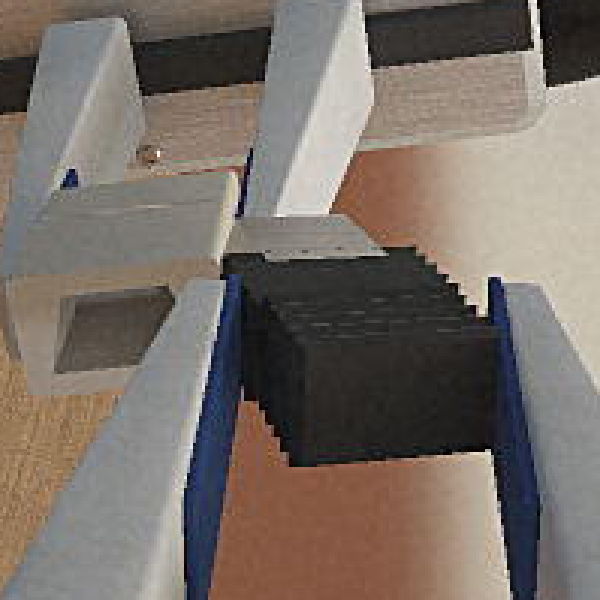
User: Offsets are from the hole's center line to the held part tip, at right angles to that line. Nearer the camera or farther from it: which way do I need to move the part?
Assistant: Farther from it.
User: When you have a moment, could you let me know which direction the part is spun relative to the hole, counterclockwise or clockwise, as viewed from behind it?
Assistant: Clockwise
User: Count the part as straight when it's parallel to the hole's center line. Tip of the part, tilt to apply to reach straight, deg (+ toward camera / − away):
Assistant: 15°
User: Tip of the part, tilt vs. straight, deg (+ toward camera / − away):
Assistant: -15°
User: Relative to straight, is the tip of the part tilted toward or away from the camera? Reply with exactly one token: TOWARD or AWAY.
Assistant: AWAY
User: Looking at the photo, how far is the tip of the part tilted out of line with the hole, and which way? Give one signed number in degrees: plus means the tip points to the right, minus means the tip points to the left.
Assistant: -14°
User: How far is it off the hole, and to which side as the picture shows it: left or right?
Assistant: 18.1 mm to the right
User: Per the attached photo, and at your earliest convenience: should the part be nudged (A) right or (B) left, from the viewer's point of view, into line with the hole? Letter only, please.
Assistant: B
